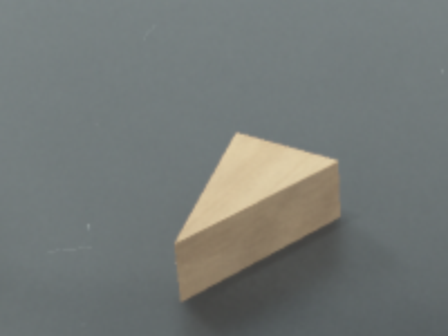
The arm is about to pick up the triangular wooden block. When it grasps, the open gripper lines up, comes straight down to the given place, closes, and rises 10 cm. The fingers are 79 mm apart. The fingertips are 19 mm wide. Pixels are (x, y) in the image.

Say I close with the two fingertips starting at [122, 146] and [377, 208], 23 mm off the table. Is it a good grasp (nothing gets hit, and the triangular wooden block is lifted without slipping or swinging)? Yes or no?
No
